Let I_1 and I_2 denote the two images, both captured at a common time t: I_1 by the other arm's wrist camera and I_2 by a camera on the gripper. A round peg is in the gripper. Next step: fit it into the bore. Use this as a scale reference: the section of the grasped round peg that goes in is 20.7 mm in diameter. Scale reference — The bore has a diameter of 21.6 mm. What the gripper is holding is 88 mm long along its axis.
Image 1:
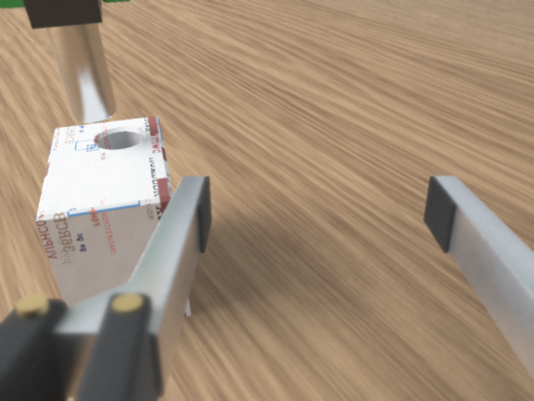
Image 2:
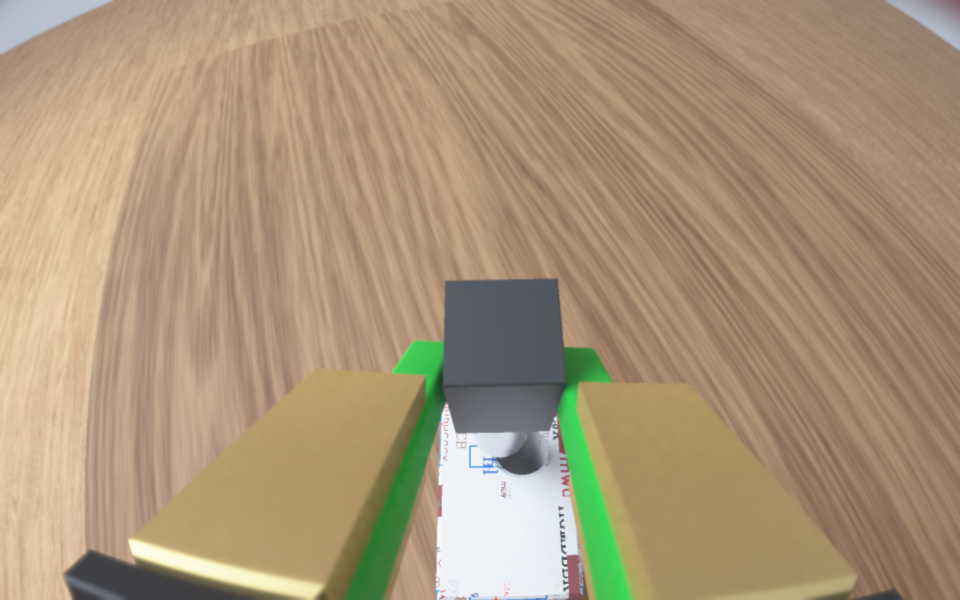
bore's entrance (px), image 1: (119, 137)
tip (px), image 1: (95, 112)
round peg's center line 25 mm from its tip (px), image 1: (82, 64)
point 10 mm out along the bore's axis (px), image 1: (116, 119)
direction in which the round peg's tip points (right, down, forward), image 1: [-0.01, 0.73, 0.69]
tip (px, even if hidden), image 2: (500, 431)
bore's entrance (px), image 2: (522, 448)
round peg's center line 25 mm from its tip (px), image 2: (500, 412)
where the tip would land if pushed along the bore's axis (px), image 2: (499, 445)
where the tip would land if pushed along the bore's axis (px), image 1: (101, 138)
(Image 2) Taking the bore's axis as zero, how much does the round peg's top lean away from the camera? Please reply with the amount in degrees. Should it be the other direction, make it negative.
-9
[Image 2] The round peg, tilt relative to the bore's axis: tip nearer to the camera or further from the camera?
further
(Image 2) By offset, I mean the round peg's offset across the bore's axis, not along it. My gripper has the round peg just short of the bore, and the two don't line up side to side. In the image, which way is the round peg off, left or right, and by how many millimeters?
Left, 9 mm
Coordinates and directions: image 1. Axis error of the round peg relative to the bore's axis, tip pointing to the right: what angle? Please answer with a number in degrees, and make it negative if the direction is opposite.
2
